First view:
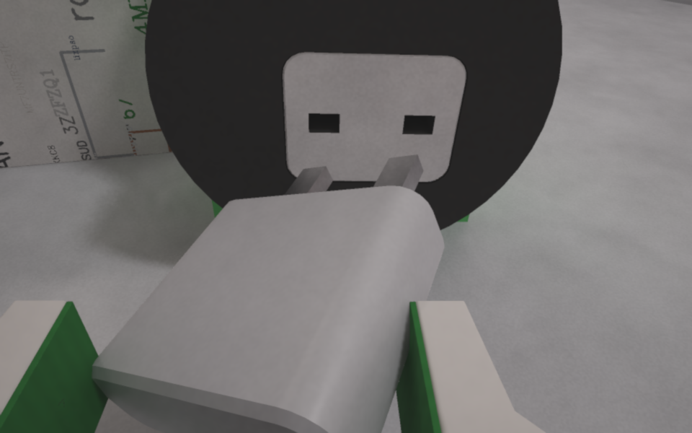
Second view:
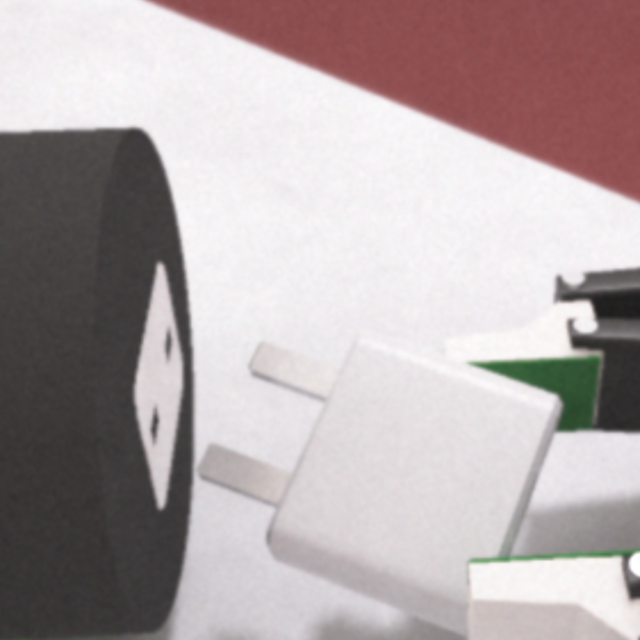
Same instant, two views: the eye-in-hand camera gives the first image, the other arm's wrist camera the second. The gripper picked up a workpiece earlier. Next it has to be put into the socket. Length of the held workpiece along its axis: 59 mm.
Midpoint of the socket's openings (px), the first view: [371, 124]
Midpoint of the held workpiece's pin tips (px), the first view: [360, 168]
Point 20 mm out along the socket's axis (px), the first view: [379, 170]
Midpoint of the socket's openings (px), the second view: [161, 383]
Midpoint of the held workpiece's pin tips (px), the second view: [230, 407]
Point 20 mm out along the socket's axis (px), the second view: [268, 378]
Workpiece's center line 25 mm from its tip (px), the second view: [351, 453]
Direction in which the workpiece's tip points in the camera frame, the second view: [-0.93, -0.32, 0.17]
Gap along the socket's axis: 12.5 mm
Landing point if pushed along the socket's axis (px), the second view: [163, 411]
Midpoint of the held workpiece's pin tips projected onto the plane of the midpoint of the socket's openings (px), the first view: [357, 140]
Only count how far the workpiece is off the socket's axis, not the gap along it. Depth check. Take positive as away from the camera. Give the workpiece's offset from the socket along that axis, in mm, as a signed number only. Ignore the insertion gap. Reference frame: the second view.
+0.7
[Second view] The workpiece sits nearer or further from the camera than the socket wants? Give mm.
Further, 0.7 mm.
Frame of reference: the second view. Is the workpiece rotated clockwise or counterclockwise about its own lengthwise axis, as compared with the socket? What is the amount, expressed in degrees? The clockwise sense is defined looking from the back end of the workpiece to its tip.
Counterclockwise, 25 degrees
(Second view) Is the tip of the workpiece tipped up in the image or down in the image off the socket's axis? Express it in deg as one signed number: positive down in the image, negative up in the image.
-22
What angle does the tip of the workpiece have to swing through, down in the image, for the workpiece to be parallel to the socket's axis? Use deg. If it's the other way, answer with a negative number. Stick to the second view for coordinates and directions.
22
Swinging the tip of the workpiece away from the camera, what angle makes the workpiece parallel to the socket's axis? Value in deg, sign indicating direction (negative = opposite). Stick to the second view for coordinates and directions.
-12
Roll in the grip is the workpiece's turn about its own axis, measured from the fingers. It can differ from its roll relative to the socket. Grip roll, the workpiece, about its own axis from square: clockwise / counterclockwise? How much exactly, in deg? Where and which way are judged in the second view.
Counterclockwise, 27 degrees
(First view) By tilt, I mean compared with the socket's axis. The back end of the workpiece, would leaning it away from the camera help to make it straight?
No
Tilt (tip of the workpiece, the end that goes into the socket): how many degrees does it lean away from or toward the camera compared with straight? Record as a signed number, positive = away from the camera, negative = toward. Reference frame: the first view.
-4°
